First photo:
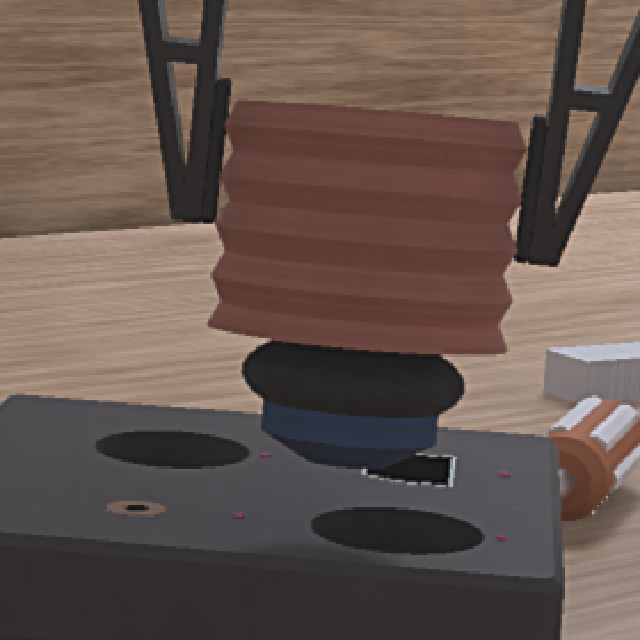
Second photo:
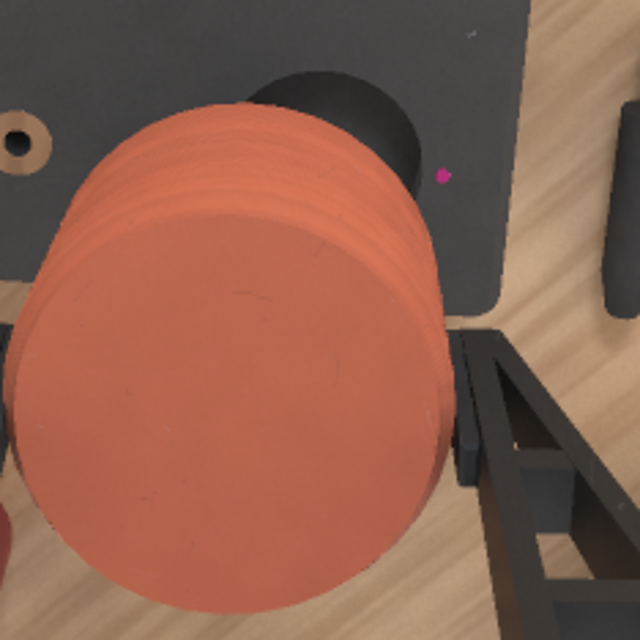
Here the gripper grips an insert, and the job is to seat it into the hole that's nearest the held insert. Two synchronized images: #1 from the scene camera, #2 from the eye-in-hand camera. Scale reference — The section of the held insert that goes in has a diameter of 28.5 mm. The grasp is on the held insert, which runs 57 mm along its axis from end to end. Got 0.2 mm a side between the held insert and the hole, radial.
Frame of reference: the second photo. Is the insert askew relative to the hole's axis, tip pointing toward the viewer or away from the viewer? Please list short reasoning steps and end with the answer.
If it were straight, the insert would be seen about 26° from end-on
It's seen about 19° from end-on
Its rear end leans 26 - 19 = 7° toward the viewer, so its tip points away from the viewer
=> Away
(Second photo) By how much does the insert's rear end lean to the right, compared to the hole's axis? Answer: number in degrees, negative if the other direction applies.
1
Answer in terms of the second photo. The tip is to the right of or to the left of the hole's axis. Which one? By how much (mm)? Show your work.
Tip at (251, 237), hole at (321, 166)
Gap along the axis ≈ 12.2 mm
Pushed straight in, it lands at (257, 200)
Its miss has a component of 59.0 px to the left
Scale that way ≈ 7.01 px/mm
Offset = 59.0 / 7.01 = 8.4 mm
=> Left, 8.4 mm
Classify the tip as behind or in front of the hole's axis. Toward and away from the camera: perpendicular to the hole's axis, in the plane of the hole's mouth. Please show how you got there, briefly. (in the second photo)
The second photo: tip at (251, 237), hole at (321, 166)
The first photo: tip at (345, 462), hole at (396, 530)
Let g be the gap along the axis, d the offset away from the second photo's camera, and s the offset to the right in the second photo
s ≈ -8.4 mm
In the second photo it looks 10.5 mm out along the axis: 0.4 g + 0.91 d + 0.04 s = 10.5
In the first photo it looks 10.3 mm out along the axis: 0.96 g - 0.26 d - 0.02 s = 10.3
Solving: g = 12.3 mm, d = 6.5 mm
=> Behind
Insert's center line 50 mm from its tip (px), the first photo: (372, 155)
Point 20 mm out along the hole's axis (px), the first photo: (404, 412)
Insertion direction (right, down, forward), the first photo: [-0.05, 0.98, 0.18]
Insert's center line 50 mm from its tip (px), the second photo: (229, 390)
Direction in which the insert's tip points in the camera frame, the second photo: [0.02, -0.19, 0.98]
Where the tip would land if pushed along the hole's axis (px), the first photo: (340, 535)
